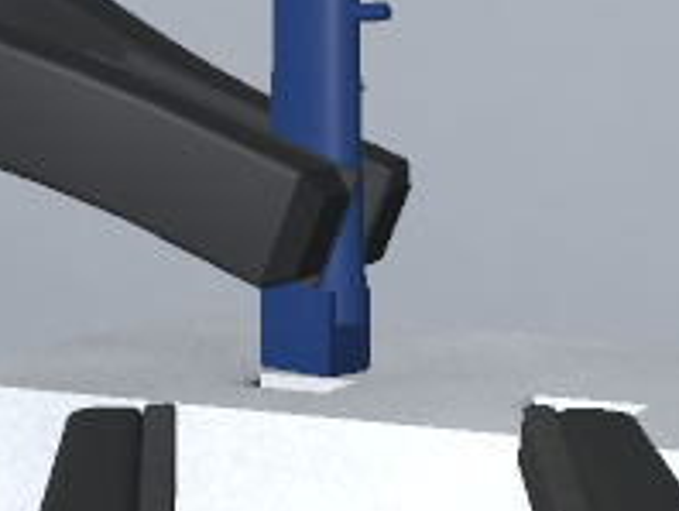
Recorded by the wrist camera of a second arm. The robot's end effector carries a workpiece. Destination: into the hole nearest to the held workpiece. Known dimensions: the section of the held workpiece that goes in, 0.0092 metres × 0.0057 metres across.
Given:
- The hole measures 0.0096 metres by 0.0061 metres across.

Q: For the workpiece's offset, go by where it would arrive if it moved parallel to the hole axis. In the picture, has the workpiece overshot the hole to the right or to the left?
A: It has overshot to the right.
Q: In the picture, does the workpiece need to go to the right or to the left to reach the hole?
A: It needs to go to the left.
